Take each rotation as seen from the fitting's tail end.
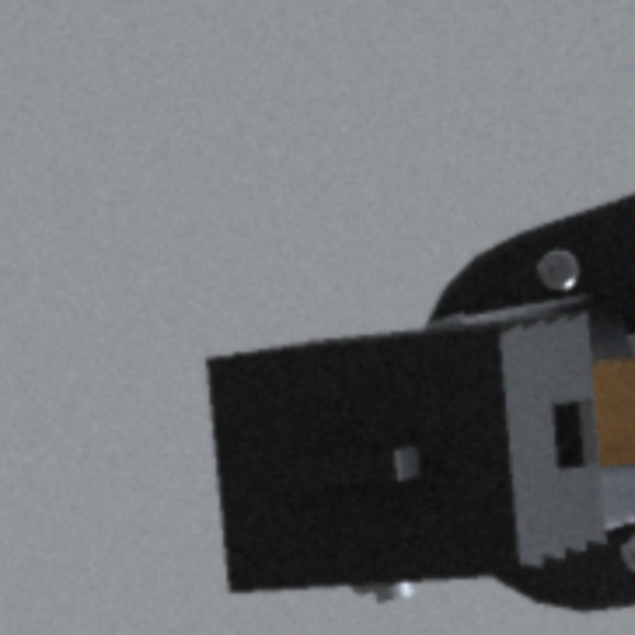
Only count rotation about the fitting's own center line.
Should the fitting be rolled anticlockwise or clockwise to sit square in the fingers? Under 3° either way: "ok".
Clockwise
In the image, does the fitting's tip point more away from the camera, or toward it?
Toward
